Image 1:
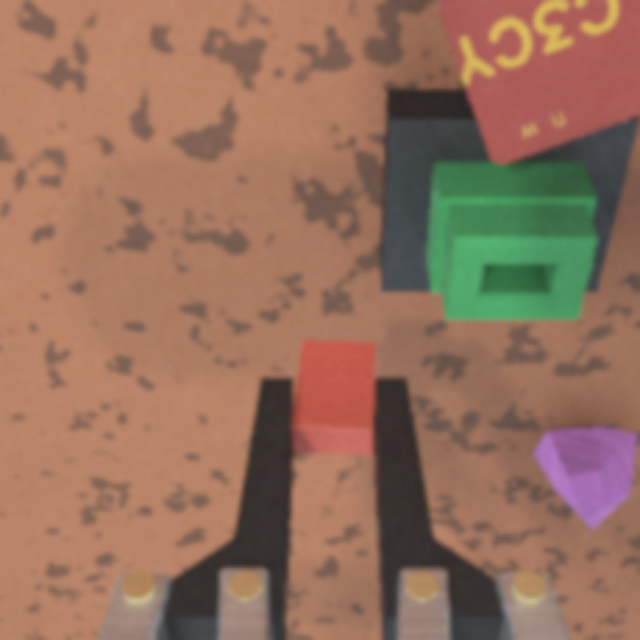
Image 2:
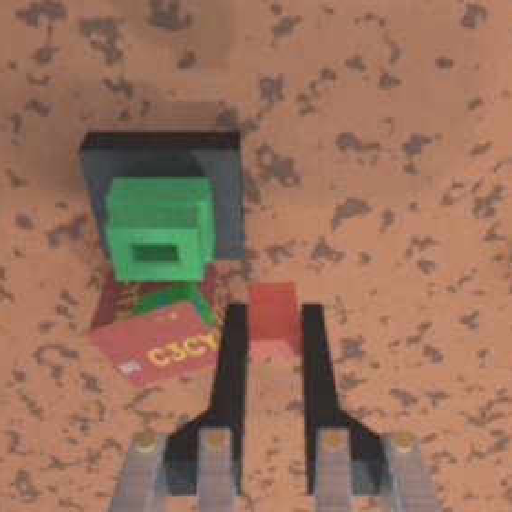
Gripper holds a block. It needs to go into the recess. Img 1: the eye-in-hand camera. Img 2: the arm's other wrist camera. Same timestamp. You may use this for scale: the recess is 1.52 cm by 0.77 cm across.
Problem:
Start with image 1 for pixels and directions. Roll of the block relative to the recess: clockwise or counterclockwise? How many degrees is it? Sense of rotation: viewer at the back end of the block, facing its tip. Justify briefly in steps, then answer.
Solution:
Across its tip, its midline runs from (302, 352) to (375, 354)
Matched to the recess, that would run from (302, 352) to (375, 354)
So it's rolled about 0°
Answer: 0 deg

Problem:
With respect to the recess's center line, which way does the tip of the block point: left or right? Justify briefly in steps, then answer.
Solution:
Tip at (338, 353)
20 mm back along its center line: (333, 426)
If it were straight, that would be at (339, 426)
The difference has a component of 5.7 px left
At about 5.48 px/mm, that's 5.7 / 5.48 = 1.0 mm
Its back end leans asin(1.0 / 20) = 3° that way, so its tip points right
Answer: Right

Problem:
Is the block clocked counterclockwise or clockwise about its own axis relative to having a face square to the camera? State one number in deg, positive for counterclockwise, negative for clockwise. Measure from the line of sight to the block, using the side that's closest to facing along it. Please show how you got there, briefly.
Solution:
Across its tip, its midline runs from (302, 352) to (375, 354)
Square to the camera, that would run from (302, 350) to (374, 356)
So it's rolled about 3° counterclockwise
Answer: 3

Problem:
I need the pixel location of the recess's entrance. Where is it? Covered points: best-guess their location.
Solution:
(519, 281)

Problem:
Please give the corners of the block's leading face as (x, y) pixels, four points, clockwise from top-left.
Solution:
(302, 339), (375, 341), (374, 367), (303, 365)

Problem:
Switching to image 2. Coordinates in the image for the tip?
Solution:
(271, 290)

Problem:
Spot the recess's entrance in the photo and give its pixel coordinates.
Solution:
(155, 255)

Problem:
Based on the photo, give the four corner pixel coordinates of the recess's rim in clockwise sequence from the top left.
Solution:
(130, 246), (176, 246), (179, 264), (134, 264)

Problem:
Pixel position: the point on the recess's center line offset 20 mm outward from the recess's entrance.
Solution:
(145, 296)

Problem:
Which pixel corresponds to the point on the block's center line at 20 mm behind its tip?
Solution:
(274, 338)

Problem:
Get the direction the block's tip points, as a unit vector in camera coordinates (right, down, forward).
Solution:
[-0.05, -0.67, 0.74]

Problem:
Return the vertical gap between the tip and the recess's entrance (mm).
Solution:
20.4 mm

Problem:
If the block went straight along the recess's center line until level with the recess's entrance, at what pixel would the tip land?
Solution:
(271, 249)

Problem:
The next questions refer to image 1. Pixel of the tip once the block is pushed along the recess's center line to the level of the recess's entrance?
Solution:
(338, 290)
